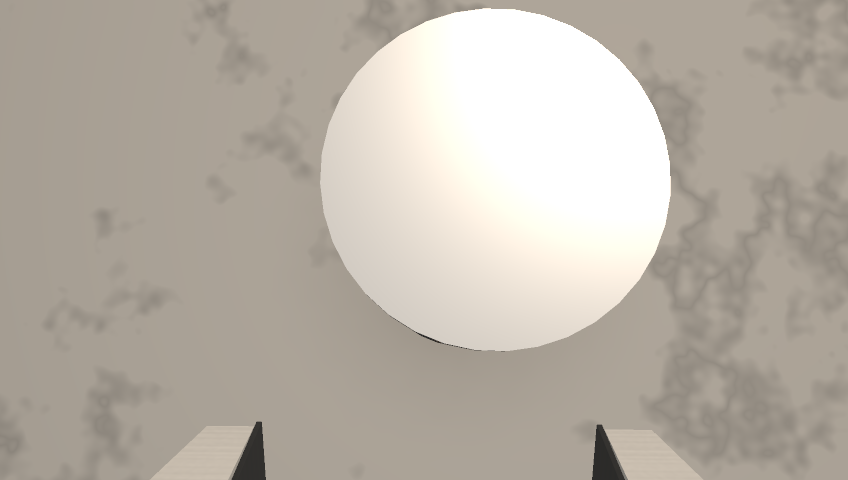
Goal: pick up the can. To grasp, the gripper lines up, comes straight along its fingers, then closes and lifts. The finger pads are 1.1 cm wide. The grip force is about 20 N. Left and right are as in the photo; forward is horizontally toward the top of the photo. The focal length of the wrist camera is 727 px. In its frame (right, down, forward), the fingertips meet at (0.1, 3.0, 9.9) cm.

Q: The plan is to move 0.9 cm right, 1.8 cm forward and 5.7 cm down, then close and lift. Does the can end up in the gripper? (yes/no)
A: no

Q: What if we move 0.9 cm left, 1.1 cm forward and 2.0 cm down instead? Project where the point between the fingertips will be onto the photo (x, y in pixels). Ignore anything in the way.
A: (375, 370)

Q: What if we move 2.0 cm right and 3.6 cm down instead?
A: (538, 426)

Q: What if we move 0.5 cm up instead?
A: (428, 462)

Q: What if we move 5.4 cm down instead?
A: (428, 416)

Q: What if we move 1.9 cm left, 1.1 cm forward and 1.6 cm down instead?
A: (308, 371)

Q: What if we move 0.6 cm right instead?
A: (471, 456)

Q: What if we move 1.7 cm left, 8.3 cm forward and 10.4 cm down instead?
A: (371, 110)
